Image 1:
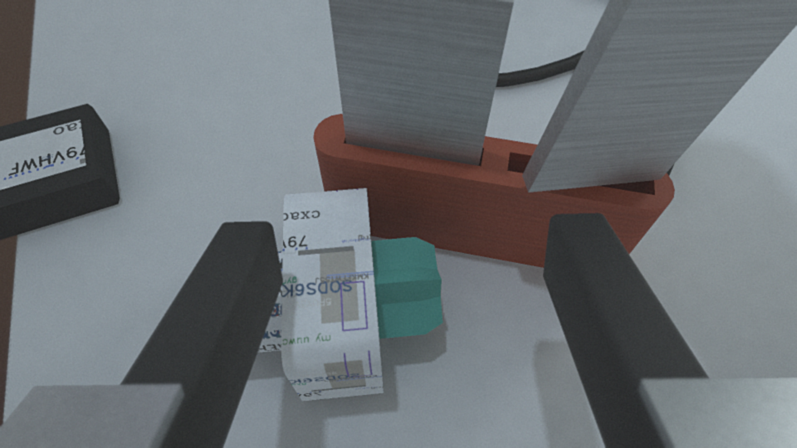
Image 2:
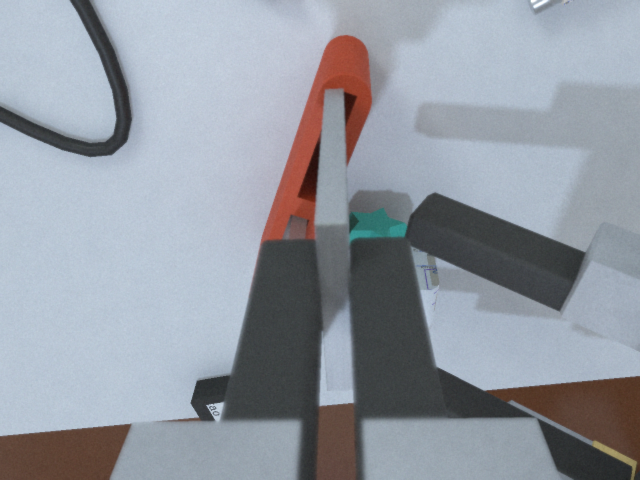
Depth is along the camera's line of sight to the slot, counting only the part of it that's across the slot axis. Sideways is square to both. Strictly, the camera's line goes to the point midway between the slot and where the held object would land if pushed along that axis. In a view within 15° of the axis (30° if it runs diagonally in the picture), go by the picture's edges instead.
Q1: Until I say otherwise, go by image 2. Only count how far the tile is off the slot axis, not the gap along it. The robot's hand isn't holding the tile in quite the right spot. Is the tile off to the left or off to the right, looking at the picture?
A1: It's off to the right.
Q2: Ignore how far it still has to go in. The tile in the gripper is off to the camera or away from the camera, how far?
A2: To the camera, 1.5 mm.
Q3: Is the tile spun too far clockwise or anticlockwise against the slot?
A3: anticlockwise
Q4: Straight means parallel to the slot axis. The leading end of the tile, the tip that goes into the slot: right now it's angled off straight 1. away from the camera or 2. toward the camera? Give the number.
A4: 1
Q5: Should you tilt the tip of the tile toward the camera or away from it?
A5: toward
